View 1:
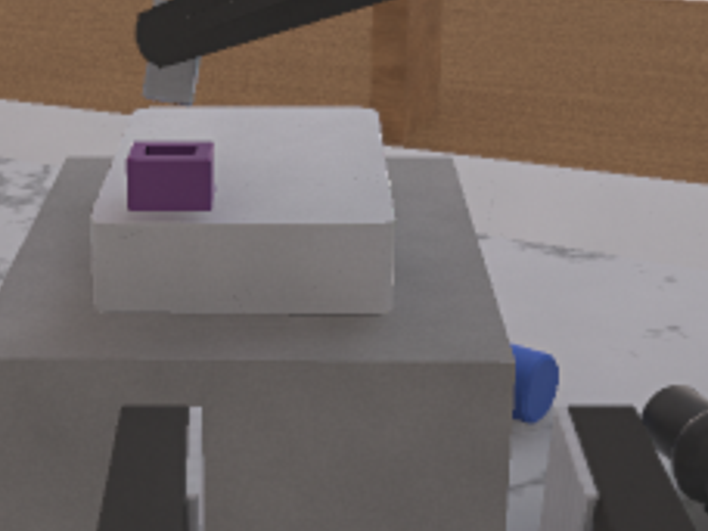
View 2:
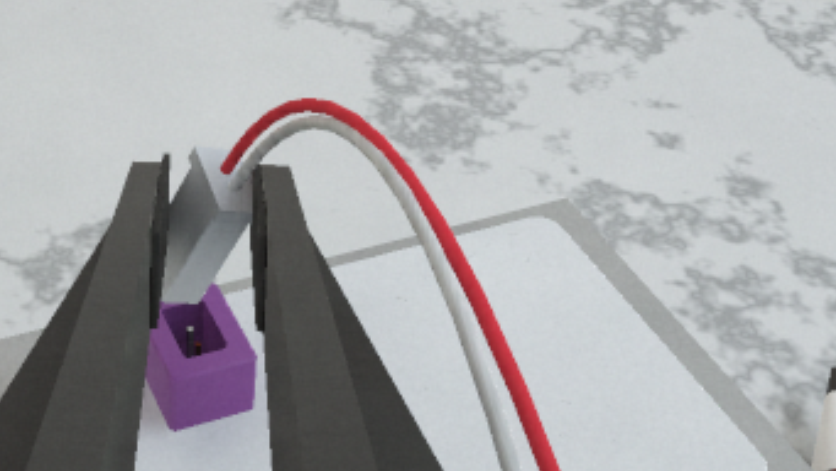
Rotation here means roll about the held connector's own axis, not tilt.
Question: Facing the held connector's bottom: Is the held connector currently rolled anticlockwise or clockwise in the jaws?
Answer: clockwise
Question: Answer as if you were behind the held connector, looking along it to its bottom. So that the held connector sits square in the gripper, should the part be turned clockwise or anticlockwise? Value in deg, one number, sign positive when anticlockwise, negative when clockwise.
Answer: -19
